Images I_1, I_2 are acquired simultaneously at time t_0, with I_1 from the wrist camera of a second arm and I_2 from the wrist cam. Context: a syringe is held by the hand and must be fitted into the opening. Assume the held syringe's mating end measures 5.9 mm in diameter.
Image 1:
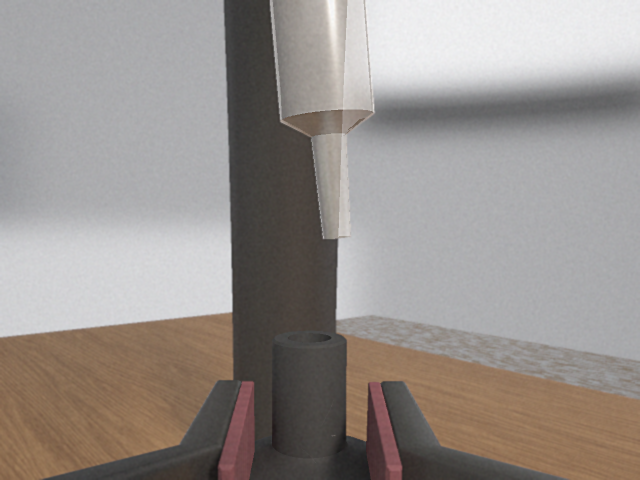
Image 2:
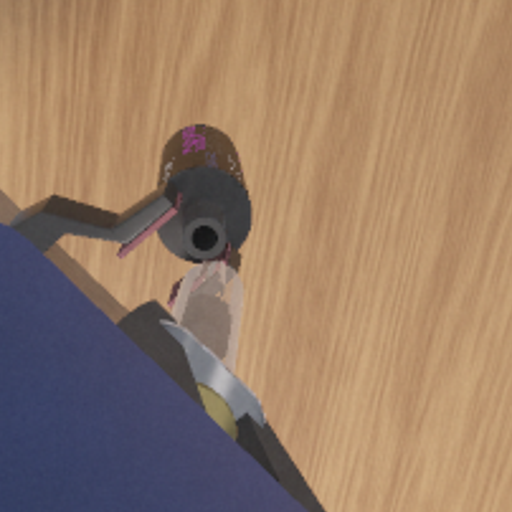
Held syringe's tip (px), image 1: (336, 237)
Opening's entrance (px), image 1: (309, 337)
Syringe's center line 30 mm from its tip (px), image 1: (322, 56)
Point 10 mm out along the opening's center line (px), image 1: (309, 279)
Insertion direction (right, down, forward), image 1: [0.00, 1.00, 0.03]
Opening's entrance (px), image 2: (204, 238)
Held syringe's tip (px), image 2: (217, 268)
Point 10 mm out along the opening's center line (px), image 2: (205, 248)
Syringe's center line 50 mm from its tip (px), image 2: (202, 336)
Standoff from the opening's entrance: 17.1 mm
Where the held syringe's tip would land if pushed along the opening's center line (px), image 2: (215, 249)
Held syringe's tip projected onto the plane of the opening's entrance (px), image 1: (336, 337)

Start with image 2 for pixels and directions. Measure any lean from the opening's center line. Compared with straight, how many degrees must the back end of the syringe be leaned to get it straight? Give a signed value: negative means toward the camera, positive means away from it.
+2°

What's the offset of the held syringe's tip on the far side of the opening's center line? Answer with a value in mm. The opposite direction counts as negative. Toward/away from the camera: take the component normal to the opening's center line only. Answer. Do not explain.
3.6

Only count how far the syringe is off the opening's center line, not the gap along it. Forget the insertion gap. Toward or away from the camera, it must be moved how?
Toward the camera

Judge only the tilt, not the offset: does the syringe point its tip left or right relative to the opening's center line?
Right

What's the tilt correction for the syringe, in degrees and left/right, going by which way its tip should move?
5° left

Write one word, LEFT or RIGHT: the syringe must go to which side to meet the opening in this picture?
LEFT
